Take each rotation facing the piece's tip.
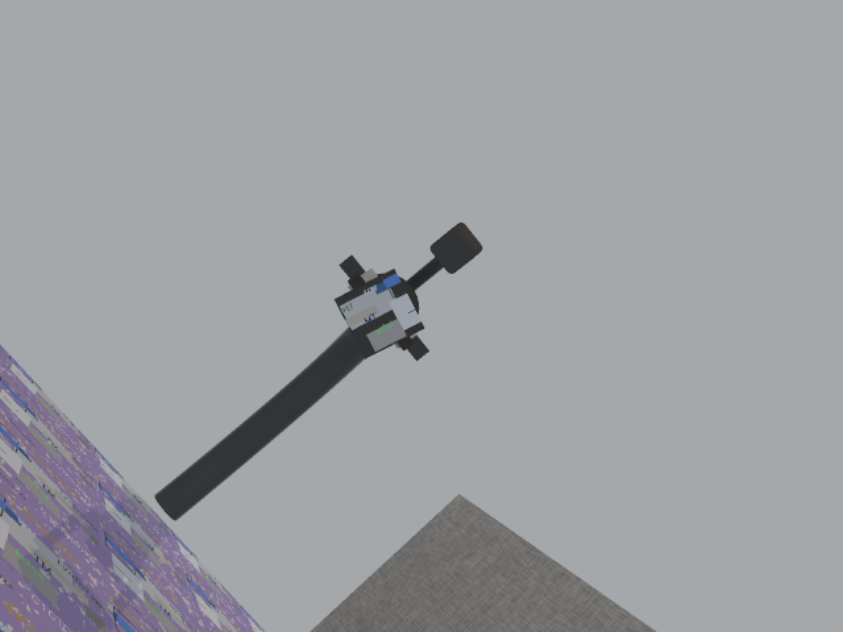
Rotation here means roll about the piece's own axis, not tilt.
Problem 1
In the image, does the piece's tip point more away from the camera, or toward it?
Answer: Toward
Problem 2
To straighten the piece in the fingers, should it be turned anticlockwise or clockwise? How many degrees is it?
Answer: Anticlockwise, 11.7°
